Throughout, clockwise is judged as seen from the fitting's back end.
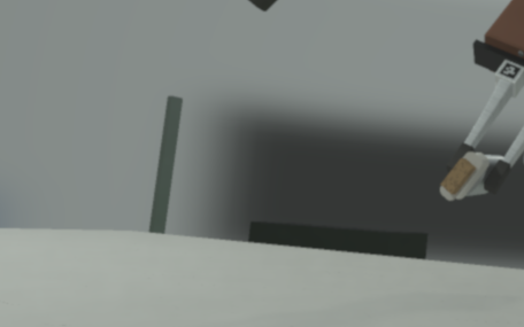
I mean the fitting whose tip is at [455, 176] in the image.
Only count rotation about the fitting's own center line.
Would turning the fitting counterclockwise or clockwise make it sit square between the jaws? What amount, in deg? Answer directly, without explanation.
clockwise, 16°

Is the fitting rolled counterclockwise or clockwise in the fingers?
counterclockwise
